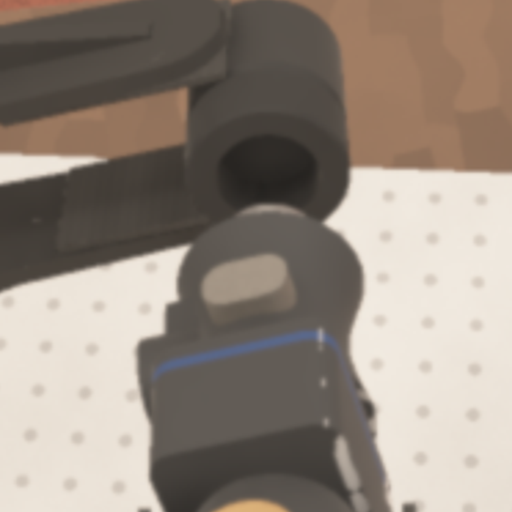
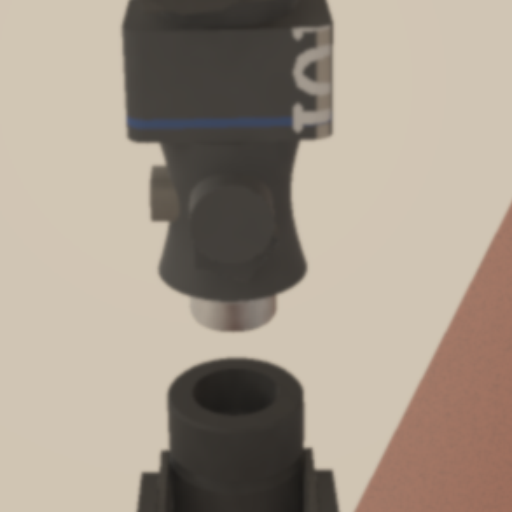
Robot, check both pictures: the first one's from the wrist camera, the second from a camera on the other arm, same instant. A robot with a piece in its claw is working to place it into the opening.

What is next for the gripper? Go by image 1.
It's lined up and straight, so push it straight in.
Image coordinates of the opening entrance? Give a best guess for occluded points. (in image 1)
[267, 177]
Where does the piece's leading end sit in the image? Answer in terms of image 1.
[269, 245]
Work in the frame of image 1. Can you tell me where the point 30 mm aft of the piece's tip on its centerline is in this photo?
[275, 456]
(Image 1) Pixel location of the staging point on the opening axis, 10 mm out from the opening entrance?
[269, 235]
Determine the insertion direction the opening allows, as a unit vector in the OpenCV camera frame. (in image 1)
[0.01, -0.51, 0.86]
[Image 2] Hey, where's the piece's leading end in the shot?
[233, 311]
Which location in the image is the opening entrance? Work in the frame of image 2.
[235, 391]
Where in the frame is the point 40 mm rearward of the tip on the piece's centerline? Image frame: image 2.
[226, 7]
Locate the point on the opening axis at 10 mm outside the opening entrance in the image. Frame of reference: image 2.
[233, 322]
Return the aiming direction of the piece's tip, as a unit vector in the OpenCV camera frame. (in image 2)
[0.03, 0.95, 0.31]
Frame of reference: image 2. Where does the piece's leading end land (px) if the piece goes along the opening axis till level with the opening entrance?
[235, 391]
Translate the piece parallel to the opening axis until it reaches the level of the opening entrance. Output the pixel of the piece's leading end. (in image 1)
[267, 177]
